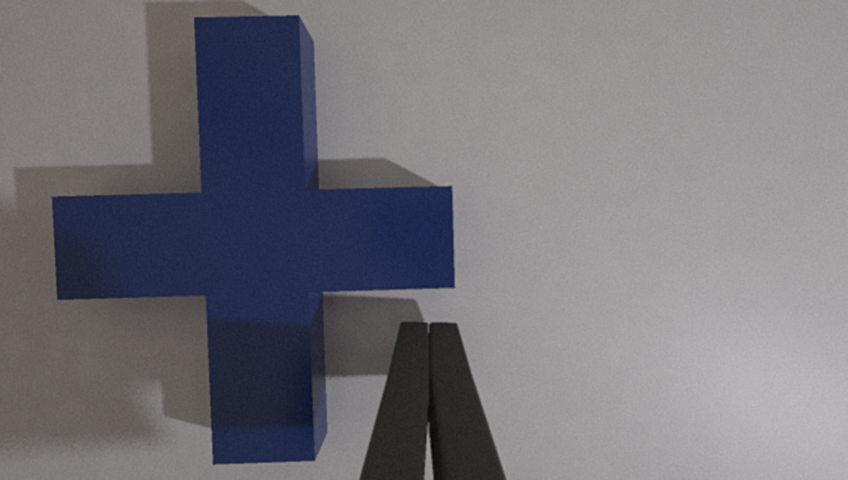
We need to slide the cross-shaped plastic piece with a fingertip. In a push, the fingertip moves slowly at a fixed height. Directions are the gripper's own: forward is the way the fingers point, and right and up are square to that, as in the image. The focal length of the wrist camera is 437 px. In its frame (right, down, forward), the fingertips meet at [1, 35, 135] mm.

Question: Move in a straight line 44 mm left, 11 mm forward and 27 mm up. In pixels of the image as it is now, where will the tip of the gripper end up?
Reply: [286, 254]

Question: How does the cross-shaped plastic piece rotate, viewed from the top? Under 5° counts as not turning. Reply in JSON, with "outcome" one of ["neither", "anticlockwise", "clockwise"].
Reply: {"outcome": "neither"}

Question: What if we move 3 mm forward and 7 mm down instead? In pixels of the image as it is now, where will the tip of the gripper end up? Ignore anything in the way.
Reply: [427, 363]

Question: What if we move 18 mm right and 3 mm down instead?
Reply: [483, 361]
